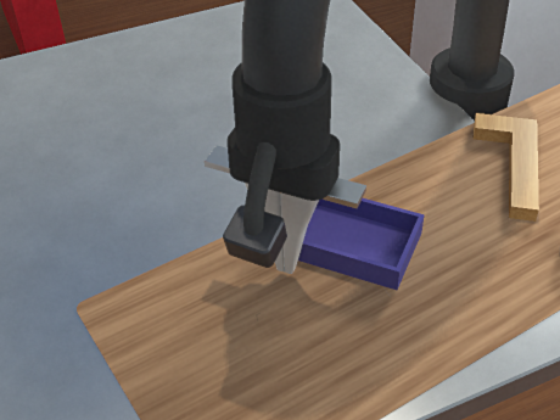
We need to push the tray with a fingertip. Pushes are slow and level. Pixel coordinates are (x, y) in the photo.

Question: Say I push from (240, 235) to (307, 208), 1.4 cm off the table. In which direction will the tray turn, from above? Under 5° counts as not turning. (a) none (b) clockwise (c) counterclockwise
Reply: b

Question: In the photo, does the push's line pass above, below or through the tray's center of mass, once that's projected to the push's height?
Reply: Above it
